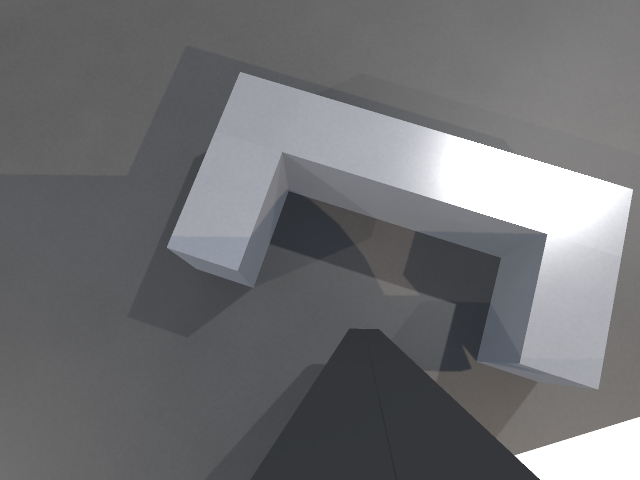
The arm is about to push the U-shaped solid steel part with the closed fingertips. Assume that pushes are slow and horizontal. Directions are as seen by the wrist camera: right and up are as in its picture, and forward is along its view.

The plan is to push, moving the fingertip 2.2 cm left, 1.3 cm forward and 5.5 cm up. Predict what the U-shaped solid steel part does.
It slides, and turns clockwise by about 20° (seen from above).

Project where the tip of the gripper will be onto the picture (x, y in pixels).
[268, 106]

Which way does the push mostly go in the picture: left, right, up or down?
up

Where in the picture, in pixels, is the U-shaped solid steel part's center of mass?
[401, 211]

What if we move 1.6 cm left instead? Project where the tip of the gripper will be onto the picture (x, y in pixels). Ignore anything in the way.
[288, 346]
